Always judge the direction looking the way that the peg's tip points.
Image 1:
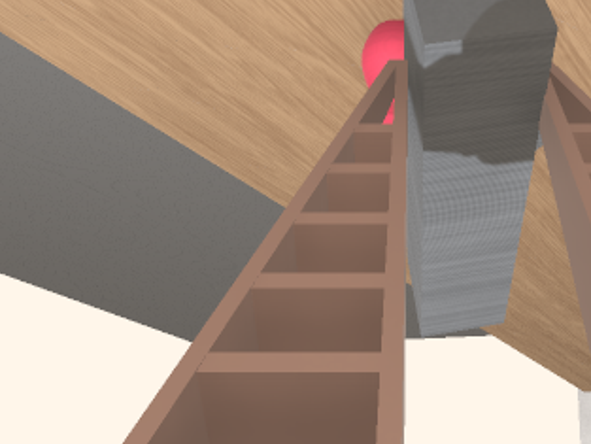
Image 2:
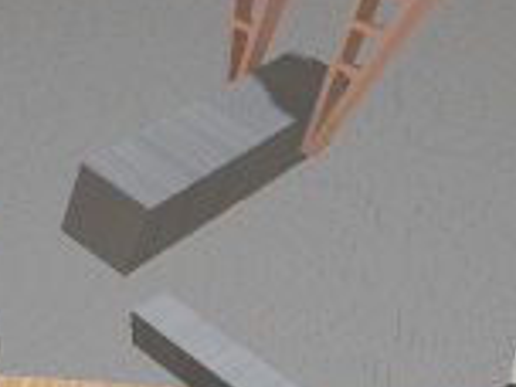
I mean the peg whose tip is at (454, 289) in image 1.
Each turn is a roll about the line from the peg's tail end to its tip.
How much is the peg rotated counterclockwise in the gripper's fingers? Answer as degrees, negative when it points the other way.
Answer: 10
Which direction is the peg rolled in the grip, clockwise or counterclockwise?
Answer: Counterclockwise
